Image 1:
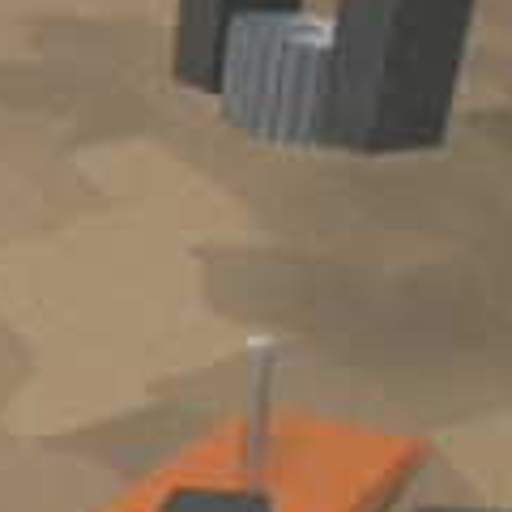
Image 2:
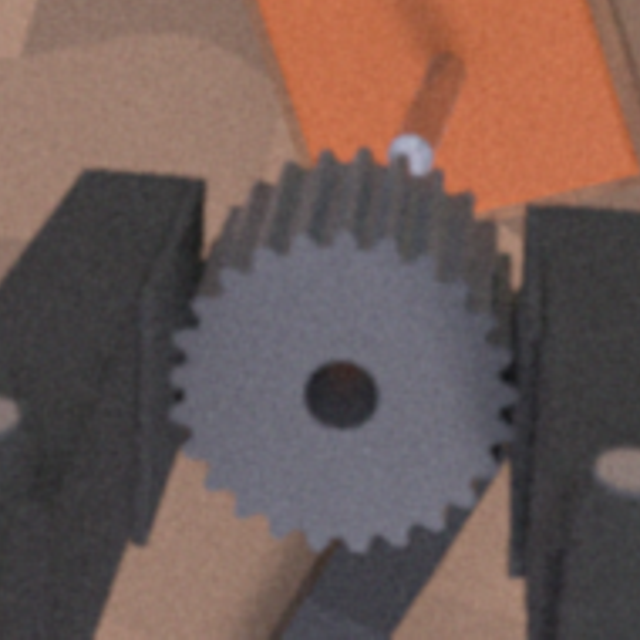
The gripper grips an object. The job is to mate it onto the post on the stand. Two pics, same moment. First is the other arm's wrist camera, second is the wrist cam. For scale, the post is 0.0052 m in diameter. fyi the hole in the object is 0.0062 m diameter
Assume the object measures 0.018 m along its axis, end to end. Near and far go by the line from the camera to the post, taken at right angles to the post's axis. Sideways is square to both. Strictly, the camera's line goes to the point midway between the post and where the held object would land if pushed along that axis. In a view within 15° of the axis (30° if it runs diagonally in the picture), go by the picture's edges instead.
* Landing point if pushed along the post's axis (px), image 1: (281, 338)
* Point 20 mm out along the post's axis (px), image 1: (265, 234)
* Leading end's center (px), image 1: (296, 125)

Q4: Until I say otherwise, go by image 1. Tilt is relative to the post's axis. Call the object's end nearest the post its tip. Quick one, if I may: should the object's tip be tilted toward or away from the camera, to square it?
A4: Toward

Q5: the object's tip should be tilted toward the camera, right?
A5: yes
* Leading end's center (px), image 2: (360, 294)
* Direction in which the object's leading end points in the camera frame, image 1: [-0.16, 0.94, 0.30]

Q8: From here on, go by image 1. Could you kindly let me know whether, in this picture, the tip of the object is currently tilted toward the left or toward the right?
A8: The tip is tilted toward the left.

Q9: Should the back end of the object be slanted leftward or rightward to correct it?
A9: It should be slanted leftward.
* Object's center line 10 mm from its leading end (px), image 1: (304, 71)
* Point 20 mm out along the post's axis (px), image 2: (376, 236)
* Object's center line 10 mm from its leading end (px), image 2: (350, 349)
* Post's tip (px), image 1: (259, 339)
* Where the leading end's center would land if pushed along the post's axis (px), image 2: (429, 130)
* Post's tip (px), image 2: (408, 160)
